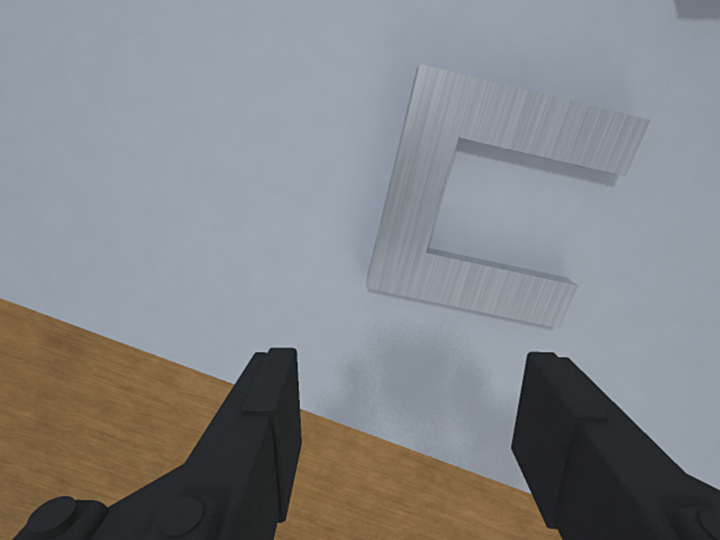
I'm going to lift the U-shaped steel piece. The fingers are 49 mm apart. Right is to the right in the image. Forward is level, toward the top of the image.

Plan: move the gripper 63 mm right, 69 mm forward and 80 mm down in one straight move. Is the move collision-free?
Yes.

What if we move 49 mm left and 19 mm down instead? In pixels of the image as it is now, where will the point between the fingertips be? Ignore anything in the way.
(223, 353)

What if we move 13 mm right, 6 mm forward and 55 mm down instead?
(429, 286)
